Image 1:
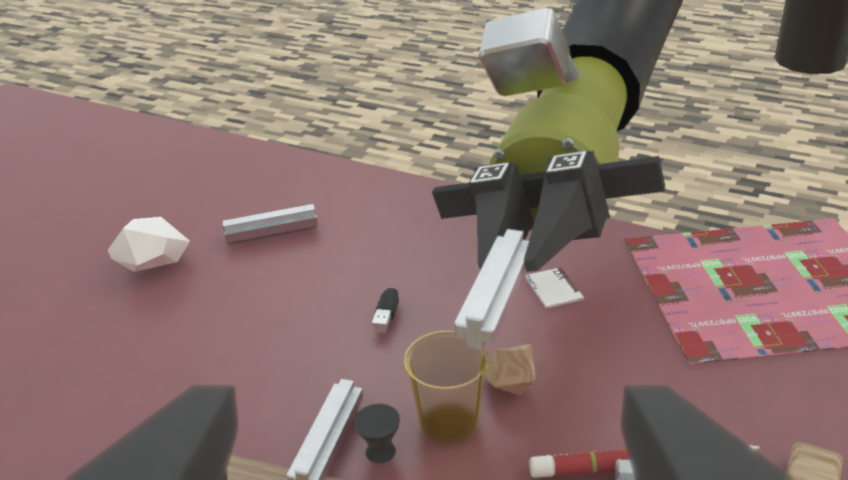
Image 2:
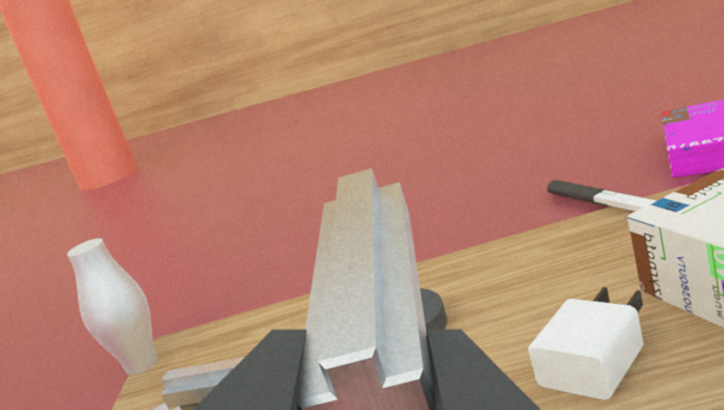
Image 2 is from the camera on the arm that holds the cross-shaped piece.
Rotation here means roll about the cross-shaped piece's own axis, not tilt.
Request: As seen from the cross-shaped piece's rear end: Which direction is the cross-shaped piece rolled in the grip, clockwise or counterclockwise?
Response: Counterclockwise

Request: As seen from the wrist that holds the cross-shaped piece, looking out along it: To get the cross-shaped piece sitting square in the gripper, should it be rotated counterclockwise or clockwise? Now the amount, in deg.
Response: Clockwise, 17°

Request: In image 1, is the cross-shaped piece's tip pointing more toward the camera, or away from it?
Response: Toward

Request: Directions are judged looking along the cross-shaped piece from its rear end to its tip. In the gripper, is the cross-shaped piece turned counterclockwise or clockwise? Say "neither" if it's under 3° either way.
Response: Counterclockwise

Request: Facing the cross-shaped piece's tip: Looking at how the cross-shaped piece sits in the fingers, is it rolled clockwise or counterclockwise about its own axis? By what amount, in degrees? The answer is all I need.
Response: Clockwise, 17°
